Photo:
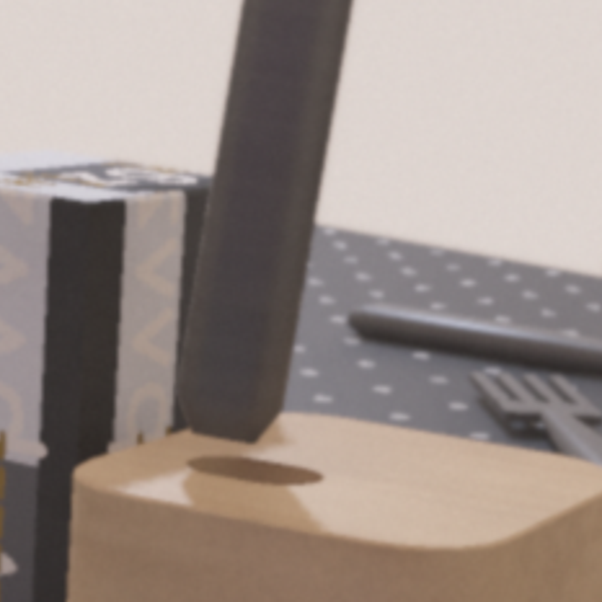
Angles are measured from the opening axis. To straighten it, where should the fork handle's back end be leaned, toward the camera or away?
It should be leaned toward the camera.
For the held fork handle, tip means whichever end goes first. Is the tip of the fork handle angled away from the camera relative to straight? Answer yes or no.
no
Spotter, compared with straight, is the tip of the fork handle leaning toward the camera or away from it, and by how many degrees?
Toward the camera, 9°
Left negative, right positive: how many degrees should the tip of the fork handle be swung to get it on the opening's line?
6°
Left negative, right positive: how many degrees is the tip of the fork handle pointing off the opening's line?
-6°
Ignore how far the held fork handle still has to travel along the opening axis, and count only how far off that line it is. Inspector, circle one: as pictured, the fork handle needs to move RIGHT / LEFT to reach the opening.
Right
